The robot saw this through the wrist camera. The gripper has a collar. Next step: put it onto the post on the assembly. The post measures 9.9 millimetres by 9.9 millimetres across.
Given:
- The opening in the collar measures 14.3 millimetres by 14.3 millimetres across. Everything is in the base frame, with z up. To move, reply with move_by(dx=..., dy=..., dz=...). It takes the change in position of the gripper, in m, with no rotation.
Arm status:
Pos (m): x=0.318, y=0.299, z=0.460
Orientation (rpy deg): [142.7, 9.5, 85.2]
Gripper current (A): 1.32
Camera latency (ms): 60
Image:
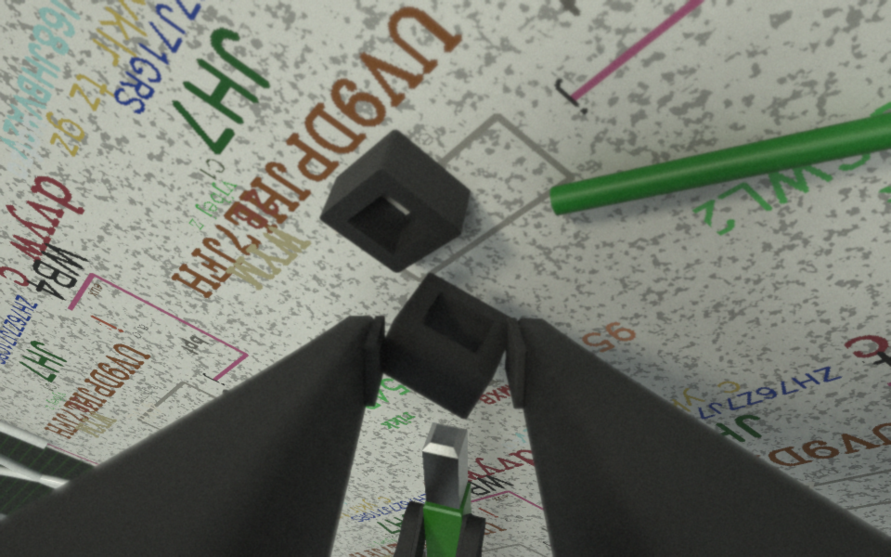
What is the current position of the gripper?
x=0.318, y=0.299, z=0.460
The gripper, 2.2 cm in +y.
move_by(dx=0.000, dy=0.022, dz=0.000)
